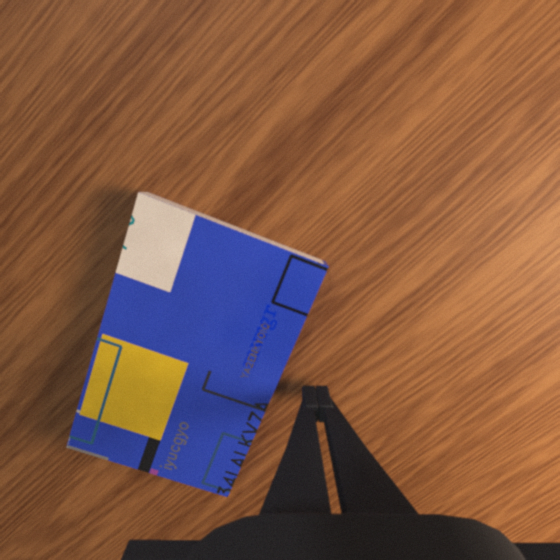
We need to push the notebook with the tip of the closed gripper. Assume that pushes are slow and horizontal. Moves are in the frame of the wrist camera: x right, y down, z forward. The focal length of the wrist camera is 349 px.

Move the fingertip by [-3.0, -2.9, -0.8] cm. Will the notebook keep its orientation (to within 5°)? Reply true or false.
false

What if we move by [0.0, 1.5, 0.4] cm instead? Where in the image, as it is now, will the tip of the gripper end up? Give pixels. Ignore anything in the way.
[314, 420]
